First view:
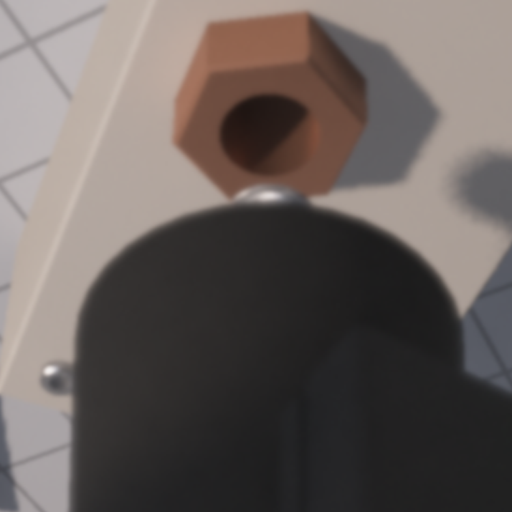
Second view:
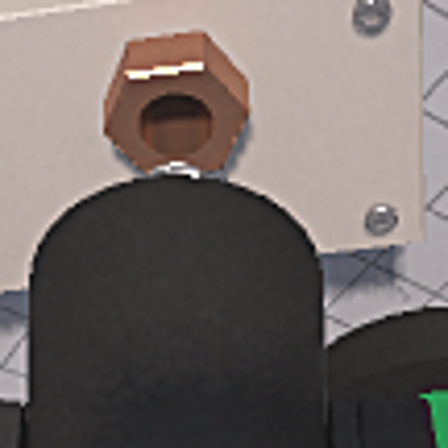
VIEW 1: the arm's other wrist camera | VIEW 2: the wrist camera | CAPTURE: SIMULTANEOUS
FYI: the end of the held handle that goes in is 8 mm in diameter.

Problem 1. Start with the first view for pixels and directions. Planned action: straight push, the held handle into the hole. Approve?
Yes. It's lined up and straight, so push it straight in.
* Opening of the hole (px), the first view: (269, 135)
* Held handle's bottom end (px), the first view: (271, 221)
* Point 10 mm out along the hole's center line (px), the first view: (268, 212)
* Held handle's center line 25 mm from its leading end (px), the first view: (268, 450)
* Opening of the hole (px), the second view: (175, 125)
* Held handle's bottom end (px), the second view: (176, 190)
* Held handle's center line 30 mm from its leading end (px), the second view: (176, 403)
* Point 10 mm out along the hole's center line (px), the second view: (175, 183)
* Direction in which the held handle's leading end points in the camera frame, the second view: [0.00, -0.78, 0.62]
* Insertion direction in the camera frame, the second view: [0.00, -0.78, 0.62]
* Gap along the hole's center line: 11.0 mm
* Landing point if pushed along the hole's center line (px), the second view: (176, 127)
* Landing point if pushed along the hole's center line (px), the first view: (271, 136)
